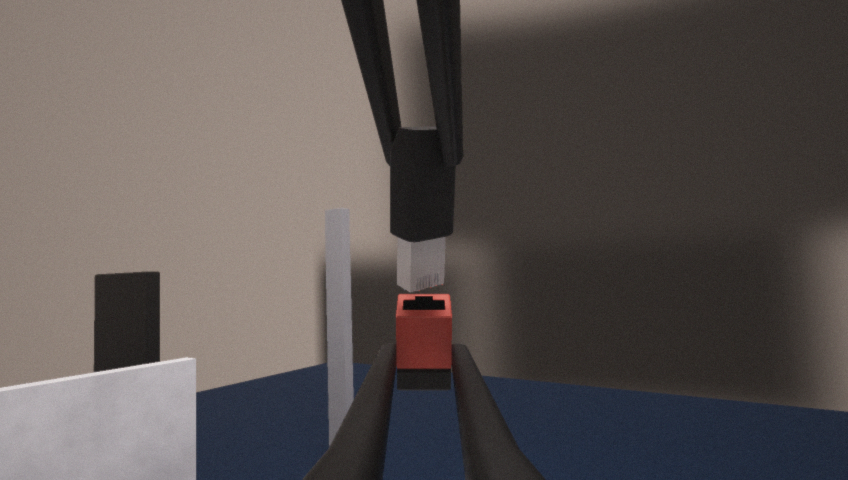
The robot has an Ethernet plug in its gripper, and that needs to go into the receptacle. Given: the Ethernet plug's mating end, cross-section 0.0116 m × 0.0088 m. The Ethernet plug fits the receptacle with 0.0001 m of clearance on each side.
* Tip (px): (420,284)
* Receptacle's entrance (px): (423,304)
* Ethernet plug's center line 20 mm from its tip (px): (422,216)
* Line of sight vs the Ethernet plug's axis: 68°
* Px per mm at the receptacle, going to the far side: 1.6
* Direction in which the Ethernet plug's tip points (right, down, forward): [-0.02, 0.95, 0.30]
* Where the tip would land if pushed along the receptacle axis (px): (420,299)

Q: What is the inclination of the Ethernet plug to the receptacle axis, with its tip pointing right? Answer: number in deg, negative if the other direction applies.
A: -1

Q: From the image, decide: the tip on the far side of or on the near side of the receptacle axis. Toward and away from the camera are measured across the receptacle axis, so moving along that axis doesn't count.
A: Far side

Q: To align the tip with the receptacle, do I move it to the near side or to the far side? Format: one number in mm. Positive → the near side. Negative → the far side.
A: 3

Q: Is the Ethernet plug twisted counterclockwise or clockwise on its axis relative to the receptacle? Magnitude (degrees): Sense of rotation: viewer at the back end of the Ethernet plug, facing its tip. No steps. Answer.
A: 36° counterclockwise

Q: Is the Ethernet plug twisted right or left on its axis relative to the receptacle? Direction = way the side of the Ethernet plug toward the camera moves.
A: Right

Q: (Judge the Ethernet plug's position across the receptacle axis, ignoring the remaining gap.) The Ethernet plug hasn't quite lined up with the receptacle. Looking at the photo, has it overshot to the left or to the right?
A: It has overshot to the left.

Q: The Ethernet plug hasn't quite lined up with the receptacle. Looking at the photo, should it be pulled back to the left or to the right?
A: It should be pulled back to the right.
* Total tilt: 2°
